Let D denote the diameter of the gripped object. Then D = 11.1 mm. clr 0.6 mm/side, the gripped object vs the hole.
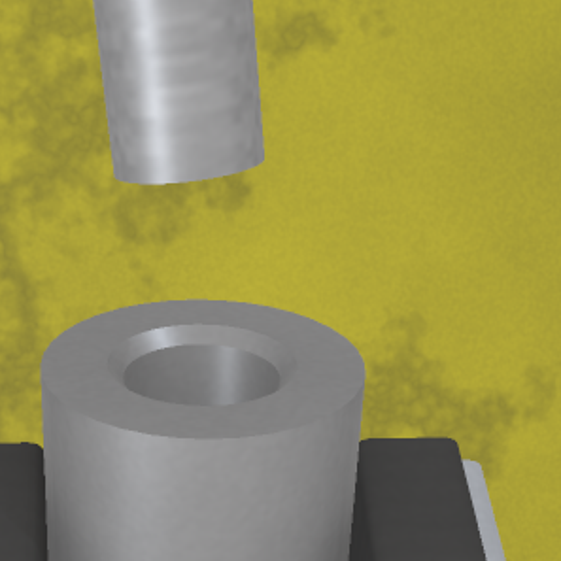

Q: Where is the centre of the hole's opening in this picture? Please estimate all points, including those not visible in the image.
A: (201, 362)

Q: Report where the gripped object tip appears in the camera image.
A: (189, 166)

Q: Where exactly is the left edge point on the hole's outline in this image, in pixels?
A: (123, 361)

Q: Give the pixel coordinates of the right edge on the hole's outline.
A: (281, 364)

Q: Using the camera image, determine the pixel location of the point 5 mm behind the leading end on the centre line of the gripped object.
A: (182, 96)

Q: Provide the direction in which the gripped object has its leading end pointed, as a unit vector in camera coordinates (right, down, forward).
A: [0.13, 0.90, 0.41]

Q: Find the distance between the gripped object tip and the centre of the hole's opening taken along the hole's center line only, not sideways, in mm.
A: 15.4

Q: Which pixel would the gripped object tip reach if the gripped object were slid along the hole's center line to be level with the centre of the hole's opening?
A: (185, 357)

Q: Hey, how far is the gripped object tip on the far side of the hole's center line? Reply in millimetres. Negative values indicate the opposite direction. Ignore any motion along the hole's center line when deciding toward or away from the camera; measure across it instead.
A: +0.9

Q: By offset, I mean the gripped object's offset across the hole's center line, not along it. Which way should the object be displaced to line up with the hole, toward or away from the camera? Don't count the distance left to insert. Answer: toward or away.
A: toward

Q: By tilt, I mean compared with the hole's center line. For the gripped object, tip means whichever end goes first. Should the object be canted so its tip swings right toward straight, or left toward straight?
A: Left

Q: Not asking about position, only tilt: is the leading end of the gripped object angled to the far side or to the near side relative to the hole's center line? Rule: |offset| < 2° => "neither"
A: near side

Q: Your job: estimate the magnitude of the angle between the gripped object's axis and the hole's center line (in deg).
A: 10
